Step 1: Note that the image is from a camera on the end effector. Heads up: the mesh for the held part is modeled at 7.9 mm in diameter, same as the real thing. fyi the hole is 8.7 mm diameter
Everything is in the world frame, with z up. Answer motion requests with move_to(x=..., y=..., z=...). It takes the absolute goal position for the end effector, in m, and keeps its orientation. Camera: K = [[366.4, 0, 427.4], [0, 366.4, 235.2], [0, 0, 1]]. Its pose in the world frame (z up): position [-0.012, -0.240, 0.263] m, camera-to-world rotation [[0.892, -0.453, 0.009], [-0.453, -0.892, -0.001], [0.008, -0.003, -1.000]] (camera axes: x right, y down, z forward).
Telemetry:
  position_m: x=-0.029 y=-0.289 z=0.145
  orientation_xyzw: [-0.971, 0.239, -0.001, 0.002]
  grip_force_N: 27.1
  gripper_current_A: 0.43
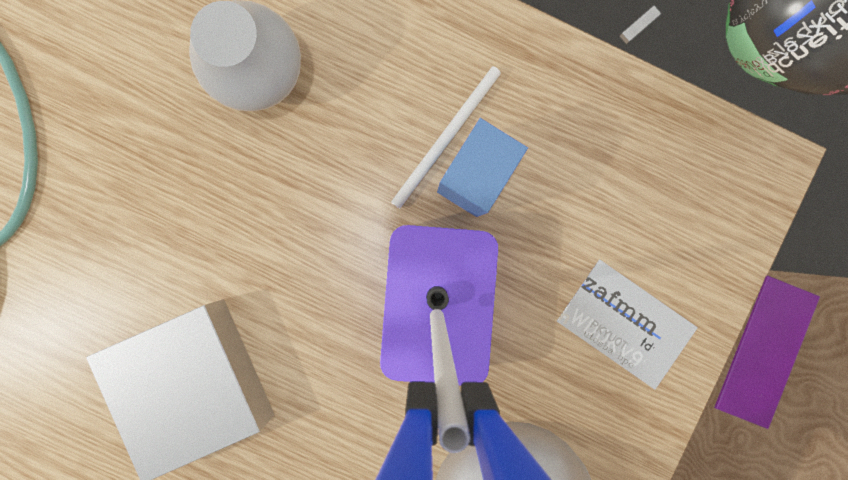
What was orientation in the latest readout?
[-0.971, 0.239, -0.001, 0.002]

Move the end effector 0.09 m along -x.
move_to(x=-0.119, y=-0.289, z=0.145)

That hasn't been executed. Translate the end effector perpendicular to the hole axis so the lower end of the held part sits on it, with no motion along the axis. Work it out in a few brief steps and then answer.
Now at x=-0.029 y=-0.289 z=0.145
Move by x=0.004 y=0.007 z=0.000
x: -0.029 + 0.004 = -0.025
y: -0.289 + 0.007 = -0.282
z: 0.145 + 0.000 = 0.145
Final answer: move_to(x=-0.025, y=-0.282, z=0.145)
